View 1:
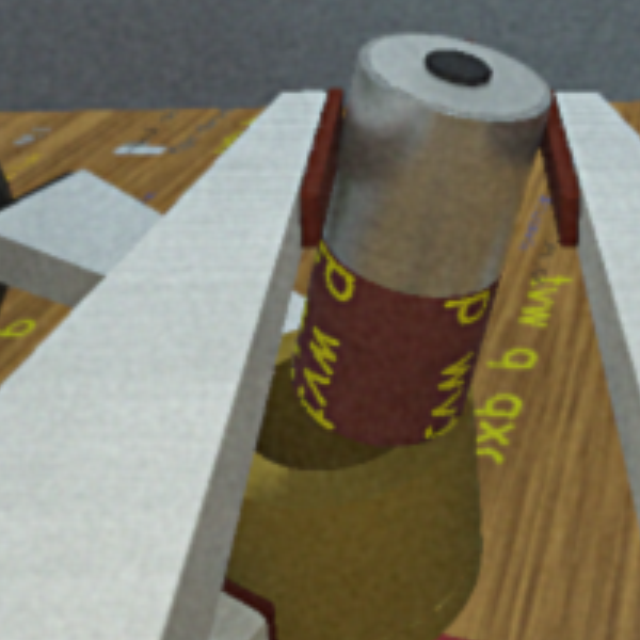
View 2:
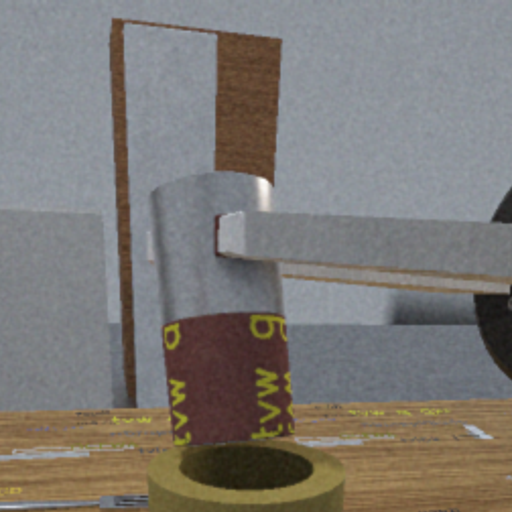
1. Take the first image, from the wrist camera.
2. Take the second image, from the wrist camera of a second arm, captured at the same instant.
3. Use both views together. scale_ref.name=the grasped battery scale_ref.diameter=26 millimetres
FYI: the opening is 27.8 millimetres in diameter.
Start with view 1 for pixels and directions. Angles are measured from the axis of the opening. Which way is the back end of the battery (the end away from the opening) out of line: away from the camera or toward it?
Toward it

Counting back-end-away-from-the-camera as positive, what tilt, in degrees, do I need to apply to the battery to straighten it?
4.5 degrees

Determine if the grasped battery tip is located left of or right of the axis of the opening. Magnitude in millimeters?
6.4 mm right

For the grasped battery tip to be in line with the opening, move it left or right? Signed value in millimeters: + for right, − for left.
-6.4

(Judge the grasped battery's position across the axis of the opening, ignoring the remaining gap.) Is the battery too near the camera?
Yes

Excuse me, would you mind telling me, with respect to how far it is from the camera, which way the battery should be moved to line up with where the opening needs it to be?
Farther from the camera

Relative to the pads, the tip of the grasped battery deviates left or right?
Left

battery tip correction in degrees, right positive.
15.8
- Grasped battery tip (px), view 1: [379, 380]
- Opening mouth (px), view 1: [336, 400]
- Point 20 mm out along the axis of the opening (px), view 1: [324, 281]
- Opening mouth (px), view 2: [246, 465]
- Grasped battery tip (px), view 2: [234, 440]
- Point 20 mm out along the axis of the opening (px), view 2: [248, 368]
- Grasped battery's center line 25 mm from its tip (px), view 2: [223, 321]
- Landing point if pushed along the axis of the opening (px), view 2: [234, 456]
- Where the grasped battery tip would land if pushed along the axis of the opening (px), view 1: [380, 400]
